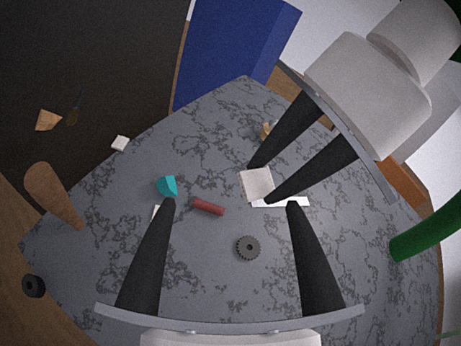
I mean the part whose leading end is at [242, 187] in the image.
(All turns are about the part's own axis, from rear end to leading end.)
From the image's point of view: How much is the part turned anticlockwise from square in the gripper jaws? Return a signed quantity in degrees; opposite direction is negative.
-17.6
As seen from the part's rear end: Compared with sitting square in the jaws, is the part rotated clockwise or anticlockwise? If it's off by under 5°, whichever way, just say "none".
anticlockwise
